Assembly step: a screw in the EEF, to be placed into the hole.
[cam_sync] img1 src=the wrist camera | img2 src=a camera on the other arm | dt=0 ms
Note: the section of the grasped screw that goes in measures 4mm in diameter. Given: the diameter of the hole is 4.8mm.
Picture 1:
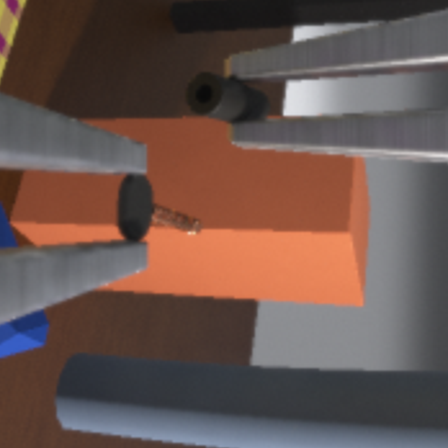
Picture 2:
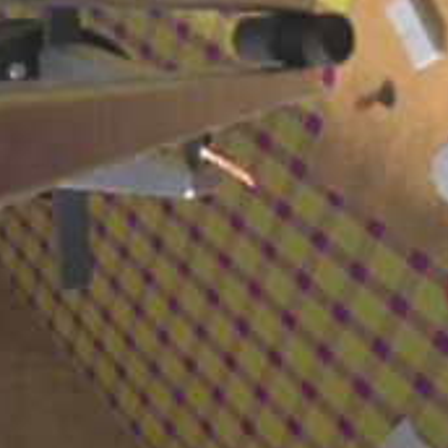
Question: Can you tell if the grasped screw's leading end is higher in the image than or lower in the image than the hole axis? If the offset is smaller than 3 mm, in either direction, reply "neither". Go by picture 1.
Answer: Lower

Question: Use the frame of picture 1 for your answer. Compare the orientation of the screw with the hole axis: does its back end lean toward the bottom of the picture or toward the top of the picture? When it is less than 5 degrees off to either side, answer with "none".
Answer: Up

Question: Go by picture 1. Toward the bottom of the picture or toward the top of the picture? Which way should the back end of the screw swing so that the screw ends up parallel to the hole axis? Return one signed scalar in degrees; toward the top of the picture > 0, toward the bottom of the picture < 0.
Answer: -11

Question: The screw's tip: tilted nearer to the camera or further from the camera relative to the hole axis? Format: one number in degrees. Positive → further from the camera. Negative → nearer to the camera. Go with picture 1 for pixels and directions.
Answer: -2

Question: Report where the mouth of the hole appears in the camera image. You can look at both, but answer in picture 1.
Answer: (204, 93)

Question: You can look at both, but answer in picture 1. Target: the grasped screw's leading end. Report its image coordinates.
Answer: (196, 226)

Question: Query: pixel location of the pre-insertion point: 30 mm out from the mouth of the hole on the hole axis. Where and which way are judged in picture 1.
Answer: (137, 74)

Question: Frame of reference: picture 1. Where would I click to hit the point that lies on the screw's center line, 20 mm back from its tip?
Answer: (153, 212)

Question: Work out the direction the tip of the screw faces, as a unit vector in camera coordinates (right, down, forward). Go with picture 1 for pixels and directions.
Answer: [0.47, 0.15, 0.87]

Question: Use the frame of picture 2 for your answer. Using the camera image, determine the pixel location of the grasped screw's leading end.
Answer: (257, 179)

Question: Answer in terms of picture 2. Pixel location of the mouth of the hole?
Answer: (251, 39)

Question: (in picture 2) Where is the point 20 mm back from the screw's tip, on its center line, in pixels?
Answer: (212, 153)

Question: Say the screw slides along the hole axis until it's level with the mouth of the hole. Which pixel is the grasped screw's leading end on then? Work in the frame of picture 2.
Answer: (261, 180)

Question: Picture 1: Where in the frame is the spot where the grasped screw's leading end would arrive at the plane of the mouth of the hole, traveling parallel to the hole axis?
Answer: (199, 226)

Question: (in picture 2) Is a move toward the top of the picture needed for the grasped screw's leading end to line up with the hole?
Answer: Yes

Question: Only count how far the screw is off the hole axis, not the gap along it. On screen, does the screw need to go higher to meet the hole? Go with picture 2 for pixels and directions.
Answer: Yes
